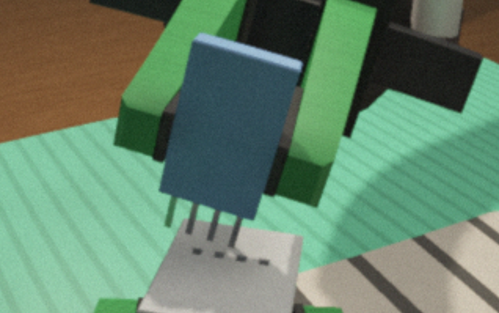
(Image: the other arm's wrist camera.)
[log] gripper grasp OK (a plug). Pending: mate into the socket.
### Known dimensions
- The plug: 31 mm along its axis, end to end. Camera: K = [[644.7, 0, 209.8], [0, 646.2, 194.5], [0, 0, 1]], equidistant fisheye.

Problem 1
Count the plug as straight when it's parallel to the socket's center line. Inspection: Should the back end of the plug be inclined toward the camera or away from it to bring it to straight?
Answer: The back end should be inclined 2° away from the camera.
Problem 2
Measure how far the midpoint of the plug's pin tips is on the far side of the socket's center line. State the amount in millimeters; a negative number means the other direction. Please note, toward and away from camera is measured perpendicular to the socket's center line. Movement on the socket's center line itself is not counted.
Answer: 3.6
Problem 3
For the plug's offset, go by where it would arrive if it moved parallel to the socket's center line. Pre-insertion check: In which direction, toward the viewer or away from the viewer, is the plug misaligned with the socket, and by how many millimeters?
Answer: Away from the viewer, 3.6 mm
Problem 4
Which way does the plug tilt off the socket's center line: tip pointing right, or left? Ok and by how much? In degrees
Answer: left, 10°
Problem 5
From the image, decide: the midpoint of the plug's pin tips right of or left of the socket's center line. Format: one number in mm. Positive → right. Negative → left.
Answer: -4.9
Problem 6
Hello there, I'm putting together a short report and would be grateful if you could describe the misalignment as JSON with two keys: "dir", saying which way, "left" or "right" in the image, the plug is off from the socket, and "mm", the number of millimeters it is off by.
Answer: {"dir": "left", "mm": 4.9}
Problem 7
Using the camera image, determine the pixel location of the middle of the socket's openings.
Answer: [230, 256]
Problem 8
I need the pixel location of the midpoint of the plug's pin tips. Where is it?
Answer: [199, 235]
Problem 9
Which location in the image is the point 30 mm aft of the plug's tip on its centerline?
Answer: [247, 55]
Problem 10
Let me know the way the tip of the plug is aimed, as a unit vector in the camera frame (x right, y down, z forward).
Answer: [-0.22, 0.84, 0.49]
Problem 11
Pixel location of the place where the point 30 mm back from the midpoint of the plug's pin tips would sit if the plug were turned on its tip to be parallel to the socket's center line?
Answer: [209, 47]
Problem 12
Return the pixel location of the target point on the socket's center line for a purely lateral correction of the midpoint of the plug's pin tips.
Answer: [230, 250]
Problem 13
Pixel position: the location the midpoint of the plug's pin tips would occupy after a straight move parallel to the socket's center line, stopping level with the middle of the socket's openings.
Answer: [199, 242]
